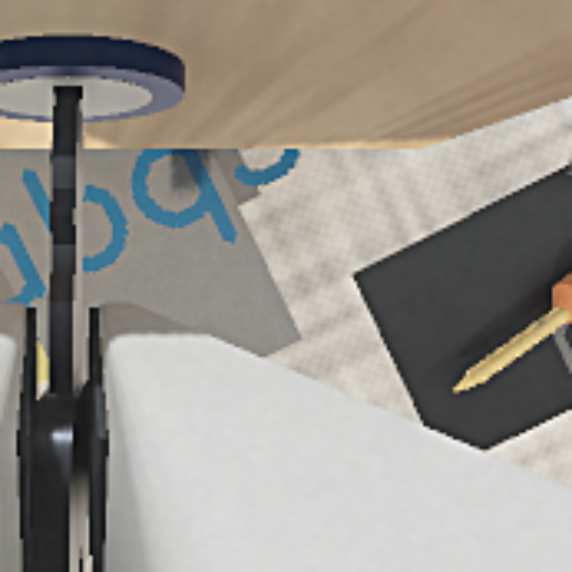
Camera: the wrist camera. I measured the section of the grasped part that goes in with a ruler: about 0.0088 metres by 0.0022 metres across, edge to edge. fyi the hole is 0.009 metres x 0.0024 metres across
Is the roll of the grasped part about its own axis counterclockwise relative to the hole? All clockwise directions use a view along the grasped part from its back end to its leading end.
yes
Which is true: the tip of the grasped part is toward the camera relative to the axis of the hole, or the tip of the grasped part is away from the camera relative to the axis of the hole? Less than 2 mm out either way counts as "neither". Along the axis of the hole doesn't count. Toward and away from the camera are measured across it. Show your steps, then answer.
Leading end at [67, 100], hole at [67, 98]
Gap along the axis ≈ 0.2 mm
Pushed straight in, it lands at [67, 98]
Its miss has a component of 0.0 px toward the camera
Scale that way ≈ 2.72 px/mm
Offset = 0.0 / 2.72 = 0.0 mm
So: neither
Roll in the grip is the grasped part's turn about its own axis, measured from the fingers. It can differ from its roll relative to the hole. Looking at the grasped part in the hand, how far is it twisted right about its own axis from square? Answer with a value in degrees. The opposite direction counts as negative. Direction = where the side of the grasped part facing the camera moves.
-7
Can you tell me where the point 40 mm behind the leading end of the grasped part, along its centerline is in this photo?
[64, 541]
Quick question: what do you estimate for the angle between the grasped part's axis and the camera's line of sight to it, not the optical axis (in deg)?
77°
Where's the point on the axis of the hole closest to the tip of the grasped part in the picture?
[67, 100]
